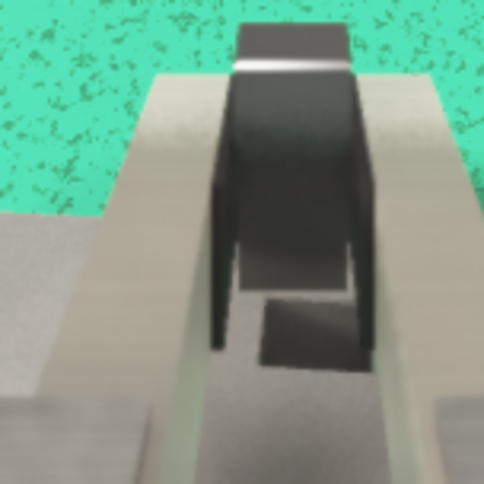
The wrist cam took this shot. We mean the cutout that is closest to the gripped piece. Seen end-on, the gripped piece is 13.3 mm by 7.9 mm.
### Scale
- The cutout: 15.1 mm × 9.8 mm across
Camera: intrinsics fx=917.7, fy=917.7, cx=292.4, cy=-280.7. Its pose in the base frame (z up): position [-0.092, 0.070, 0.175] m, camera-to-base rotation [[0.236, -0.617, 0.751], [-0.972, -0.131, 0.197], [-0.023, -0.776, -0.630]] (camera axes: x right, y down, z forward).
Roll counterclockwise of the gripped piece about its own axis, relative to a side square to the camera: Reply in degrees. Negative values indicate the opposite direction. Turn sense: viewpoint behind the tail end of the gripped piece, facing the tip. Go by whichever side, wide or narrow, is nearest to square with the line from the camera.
0

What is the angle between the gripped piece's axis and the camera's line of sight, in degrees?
41

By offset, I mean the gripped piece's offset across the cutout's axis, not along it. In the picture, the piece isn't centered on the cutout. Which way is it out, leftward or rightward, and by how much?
Leftward, 3 mm

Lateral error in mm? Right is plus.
-3 mm

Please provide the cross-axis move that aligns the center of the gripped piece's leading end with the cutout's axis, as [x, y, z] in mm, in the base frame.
[4.5, -2.4, -1.5]

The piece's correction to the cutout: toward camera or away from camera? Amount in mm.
Away from camera, 4 mm.

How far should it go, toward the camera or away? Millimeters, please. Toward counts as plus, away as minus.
-4 mm

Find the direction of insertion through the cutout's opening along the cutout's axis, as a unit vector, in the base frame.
[-0.36, -0.06, -0.93]

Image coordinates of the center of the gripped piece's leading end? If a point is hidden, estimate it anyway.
(292,265)

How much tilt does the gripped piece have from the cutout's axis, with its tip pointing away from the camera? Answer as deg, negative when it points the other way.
0

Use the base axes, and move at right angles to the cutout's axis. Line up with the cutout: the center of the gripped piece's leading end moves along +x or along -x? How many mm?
4 mm +x

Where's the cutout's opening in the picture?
(317,332)

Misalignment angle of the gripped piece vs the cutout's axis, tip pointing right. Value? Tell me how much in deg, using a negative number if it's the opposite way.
0

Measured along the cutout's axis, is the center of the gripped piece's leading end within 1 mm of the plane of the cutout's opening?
no

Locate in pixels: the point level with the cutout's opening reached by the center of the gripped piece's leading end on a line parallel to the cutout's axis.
(292,361)

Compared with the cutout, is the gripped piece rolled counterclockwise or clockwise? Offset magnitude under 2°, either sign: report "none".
counterclockwise

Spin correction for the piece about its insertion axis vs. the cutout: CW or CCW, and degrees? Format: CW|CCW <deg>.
CW 4
